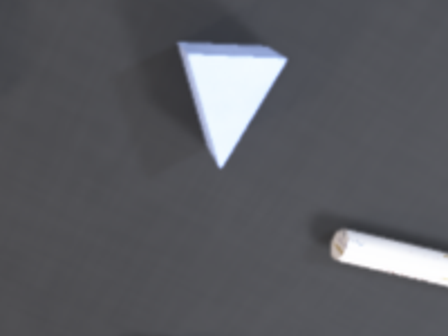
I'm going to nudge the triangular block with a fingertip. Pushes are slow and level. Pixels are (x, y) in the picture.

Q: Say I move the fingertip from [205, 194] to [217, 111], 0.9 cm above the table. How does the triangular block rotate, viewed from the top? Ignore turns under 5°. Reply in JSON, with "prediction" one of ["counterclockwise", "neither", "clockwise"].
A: {"prediction": "neither"}
